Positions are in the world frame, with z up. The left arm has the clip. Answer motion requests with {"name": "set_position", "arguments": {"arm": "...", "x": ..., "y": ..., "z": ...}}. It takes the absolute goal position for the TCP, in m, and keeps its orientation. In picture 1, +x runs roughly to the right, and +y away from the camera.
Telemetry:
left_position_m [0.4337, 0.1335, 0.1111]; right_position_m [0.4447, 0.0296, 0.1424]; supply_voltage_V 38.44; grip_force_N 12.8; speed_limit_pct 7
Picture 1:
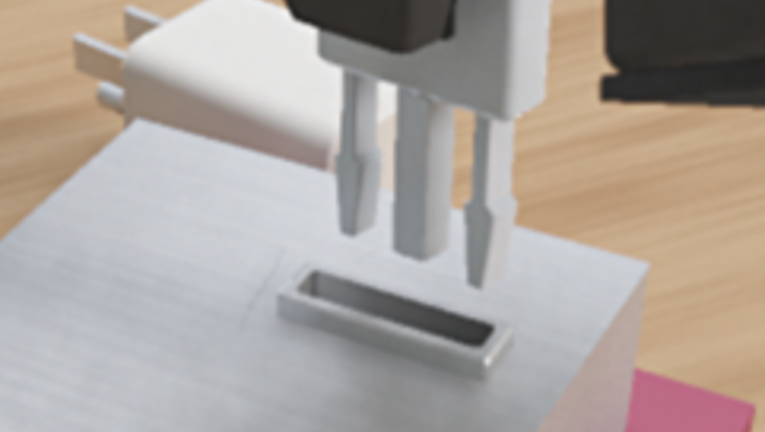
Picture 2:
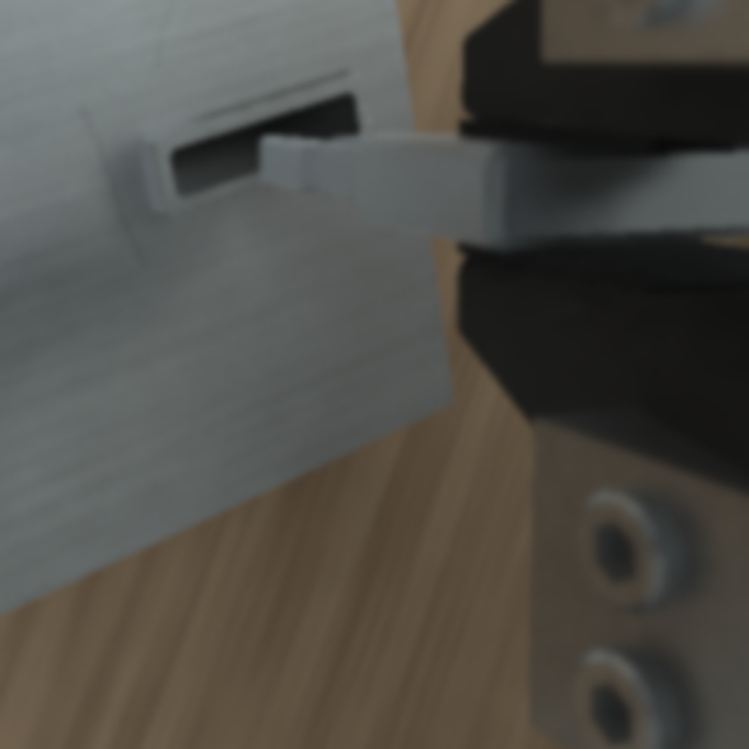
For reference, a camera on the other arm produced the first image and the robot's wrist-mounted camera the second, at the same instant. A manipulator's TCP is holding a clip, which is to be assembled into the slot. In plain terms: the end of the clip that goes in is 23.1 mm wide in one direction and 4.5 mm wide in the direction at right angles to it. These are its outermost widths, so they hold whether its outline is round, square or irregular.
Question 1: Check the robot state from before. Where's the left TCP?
[0.4337, 0.1335, 0.1111]
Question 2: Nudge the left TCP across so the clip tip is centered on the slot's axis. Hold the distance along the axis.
{"name": "set_position", "arguments": {"arm": "left", "x": 0.4313, "y": 0.1361, "z": 0.1111}}
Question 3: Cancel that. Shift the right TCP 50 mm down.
{"name": "set_position", "arguments": {"arm": "right", "x": 0.4447, "y": 0.0296, "z": 0.0924}}
